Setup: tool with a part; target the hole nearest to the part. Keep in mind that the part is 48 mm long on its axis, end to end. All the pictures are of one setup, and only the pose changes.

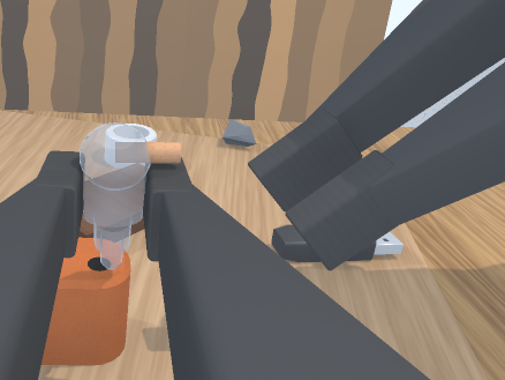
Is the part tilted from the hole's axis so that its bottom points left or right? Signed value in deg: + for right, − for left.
1
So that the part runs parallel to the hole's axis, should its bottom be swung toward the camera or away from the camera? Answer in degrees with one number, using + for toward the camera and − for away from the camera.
21

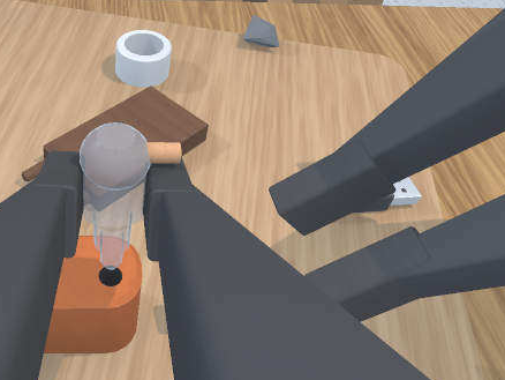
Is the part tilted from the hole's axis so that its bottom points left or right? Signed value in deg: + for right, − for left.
0
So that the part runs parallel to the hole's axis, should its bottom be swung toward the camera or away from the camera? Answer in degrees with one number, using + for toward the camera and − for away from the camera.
0

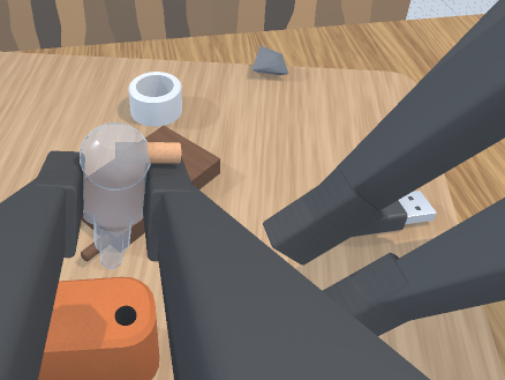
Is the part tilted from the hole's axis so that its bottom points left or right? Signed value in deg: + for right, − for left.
-6
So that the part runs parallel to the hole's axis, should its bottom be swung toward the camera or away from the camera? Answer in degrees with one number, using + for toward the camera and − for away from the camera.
4

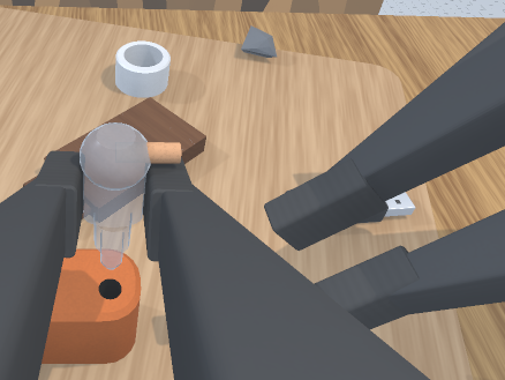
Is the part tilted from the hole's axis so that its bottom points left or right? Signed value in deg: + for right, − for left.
0
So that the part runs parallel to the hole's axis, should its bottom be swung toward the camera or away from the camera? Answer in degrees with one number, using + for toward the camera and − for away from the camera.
0

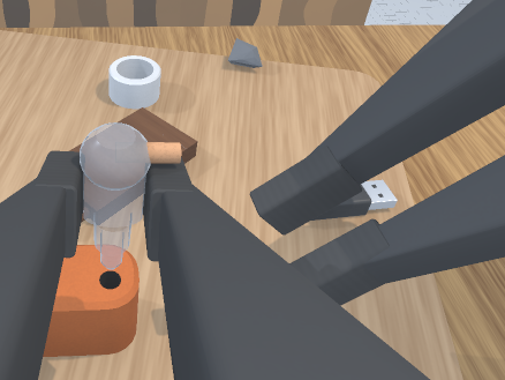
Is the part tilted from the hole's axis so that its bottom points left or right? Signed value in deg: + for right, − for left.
-1
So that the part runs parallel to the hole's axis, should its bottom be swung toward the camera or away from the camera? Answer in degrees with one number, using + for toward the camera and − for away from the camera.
3
